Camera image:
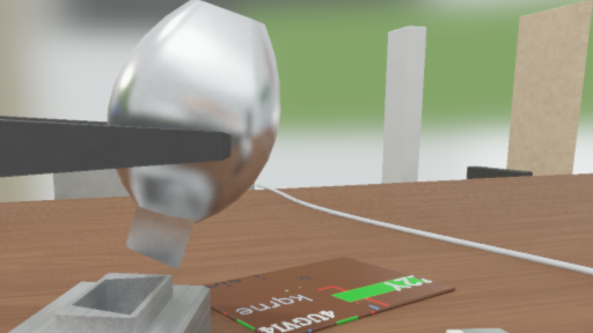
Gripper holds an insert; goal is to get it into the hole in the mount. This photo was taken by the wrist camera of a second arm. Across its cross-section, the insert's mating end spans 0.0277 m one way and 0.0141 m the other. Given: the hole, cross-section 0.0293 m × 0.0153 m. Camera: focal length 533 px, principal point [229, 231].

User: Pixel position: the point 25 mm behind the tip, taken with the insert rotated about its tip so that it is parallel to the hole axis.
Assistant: [153, 147]
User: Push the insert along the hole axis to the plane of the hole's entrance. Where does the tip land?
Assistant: [159, 274]
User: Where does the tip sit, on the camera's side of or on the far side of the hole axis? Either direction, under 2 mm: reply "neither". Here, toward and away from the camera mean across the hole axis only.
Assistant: Far side
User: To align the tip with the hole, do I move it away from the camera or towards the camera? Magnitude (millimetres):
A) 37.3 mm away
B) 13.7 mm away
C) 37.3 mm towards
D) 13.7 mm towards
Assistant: D
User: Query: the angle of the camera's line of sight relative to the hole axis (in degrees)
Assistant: 72
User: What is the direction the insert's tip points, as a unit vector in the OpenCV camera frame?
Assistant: [-0.32, 0.90, 0.30]
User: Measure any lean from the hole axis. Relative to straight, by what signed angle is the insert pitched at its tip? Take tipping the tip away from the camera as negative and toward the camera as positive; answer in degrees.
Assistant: -10°
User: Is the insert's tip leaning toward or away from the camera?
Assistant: It's leaning away from the camera.
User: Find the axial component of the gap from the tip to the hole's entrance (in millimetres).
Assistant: 8.6
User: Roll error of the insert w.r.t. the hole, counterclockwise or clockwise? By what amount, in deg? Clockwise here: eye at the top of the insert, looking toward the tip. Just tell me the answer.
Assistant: 10 deg counterclockwise
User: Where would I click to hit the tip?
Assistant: [157, 242]
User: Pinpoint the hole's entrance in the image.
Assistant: [119, 292]
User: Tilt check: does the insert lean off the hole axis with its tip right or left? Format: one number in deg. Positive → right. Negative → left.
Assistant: -18
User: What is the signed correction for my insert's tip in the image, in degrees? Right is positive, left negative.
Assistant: 18°
